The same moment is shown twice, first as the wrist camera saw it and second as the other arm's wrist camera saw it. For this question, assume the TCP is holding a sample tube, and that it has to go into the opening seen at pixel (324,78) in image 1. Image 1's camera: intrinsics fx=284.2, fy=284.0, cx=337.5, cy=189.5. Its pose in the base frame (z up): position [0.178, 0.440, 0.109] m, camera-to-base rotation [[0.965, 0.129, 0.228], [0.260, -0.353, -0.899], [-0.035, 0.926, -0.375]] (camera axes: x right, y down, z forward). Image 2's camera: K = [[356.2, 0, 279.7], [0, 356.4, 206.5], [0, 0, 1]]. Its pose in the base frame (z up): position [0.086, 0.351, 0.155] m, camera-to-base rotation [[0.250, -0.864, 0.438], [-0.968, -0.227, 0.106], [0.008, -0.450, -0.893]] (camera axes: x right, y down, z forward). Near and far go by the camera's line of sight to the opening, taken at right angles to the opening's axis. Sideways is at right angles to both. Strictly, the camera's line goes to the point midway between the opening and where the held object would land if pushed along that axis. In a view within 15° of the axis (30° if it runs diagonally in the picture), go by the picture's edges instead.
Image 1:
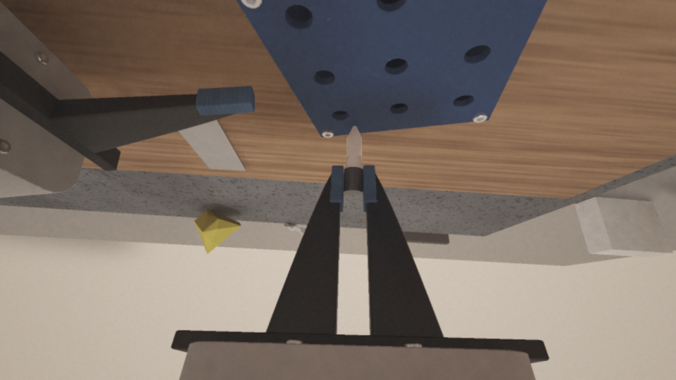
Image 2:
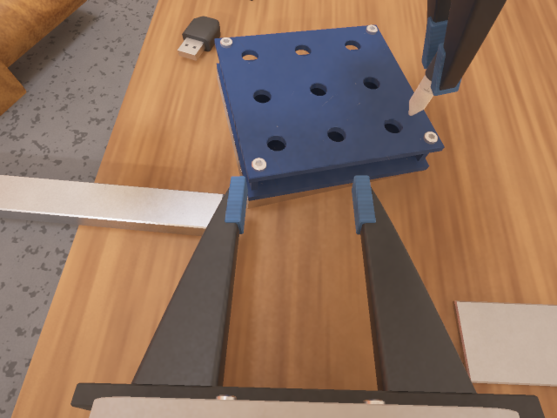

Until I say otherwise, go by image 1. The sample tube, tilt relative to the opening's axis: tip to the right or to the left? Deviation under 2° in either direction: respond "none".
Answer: none
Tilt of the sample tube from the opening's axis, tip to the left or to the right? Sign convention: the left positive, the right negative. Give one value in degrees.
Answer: -1.4
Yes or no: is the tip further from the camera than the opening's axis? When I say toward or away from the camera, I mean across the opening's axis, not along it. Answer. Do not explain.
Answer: Yes
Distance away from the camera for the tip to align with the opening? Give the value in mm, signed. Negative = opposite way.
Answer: -38.0
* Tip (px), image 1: [354, 126]
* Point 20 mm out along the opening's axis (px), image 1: [322, 121]
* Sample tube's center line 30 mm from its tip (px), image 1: [353, 179]
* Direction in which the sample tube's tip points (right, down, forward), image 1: [0.04, -0.96, 0.27]
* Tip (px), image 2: [410, 114]
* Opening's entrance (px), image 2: [336, 134]
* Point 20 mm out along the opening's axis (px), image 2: [347, 102]
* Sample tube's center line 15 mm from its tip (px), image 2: [425, 91]
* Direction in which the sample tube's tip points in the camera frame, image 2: [-0.11, 0.44, 0.89]
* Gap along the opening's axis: 0.2 mm
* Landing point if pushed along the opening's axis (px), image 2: [410, 114]
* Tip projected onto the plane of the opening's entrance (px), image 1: [354, 126]
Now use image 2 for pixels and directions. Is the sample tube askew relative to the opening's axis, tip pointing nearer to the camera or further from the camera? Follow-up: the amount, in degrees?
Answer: Further, 0.6°
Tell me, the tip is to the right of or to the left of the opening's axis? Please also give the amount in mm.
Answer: Right, 27.3 mm
